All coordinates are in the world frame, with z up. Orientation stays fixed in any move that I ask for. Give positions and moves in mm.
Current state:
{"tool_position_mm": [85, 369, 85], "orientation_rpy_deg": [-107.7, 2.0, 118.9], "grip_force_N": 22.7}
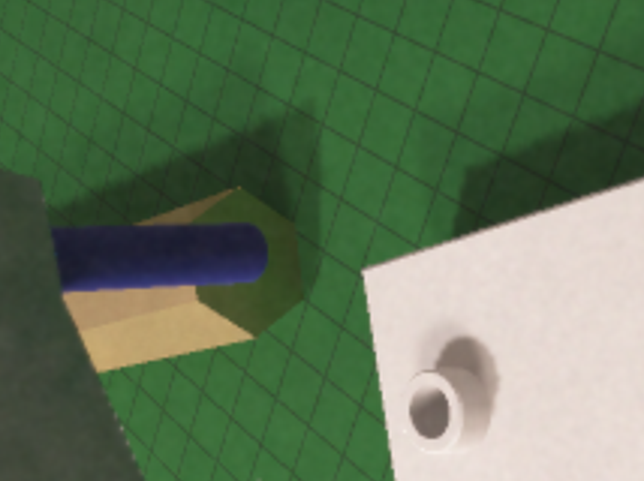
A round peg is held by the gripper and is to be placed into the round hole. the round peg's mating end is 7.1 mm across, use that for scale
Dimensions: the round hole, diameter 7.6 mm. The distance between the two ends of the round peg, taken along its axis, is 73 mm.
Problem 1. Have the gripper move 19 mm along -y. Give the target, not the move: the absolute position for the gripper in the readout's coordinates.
[85, 350, 85]

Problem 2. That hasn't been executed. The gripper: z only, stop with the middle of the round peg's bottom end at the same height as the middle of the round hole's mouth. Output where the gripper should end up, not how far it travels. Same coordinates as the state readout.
[85, 369, 43]
